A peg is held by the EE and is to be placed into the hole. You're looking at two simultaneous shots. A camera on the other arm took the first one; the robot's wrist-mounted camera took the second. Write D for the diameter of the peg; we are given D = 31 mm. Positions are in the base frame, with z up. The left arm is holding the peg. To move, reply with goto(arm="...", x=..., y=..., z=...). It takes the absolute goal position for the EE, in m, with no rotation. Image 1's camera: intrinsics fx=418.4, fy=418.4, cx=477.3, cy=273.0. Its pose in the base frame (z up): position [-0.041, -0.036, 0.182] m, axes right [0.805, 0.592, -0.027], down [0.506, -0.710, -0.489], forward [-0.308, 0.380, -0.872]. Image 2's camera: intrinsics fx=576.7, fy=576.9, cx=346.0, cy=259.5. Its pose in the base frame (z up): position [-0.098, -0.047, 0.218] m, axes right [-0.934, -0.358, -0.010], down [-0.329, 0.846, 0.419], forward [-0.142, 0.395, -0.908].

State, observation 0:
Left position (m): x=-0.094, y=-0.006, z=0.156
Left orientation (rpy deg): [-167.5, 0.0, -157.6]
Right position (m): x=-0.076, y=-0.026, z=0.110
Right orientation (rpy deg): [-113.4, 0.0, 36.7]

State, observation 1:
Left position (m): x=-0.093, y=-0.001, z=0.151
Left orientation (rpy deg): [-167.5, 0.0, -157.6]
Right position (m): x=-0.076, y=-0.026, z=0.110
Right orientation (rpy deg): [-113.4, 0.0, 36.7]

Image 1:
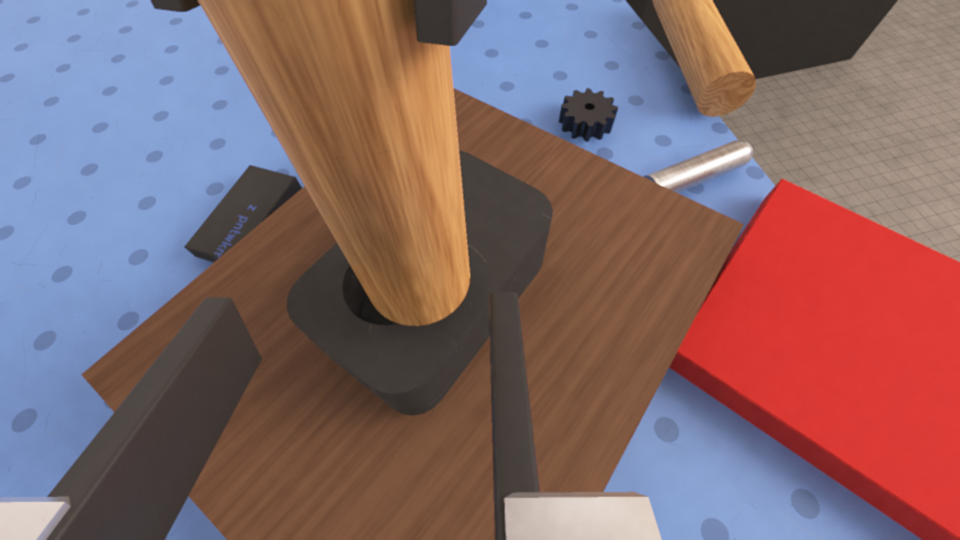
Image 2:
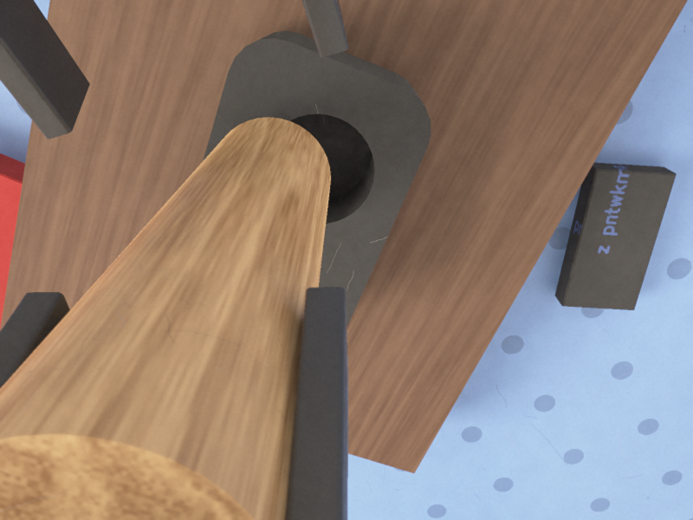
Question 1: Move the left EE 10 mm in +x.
goto(arm="left", x=-0.083, y=-0.001, z=0.151)
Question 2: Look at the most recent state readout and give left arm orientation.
[-167.5, 0.0, -157.6]
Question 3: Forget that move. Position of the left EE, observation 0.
x=-0.094, y=-0.006, z=0.156
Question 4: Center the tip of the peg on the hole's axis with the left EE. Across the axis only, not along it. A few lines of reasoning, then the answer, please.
Now at x=-0.093, y=-0.001, z=0.151
Move by x=-0.011, y=-0.003, z=0.000
x: -0.093 - 0.011 = -0.104
y: -0.001 - 0.003 = -0.004
z: 0.151 + 0.000 = 0.151
Answer: goto(arm="left", x=-0.104, y=-0.004, z=0.151)
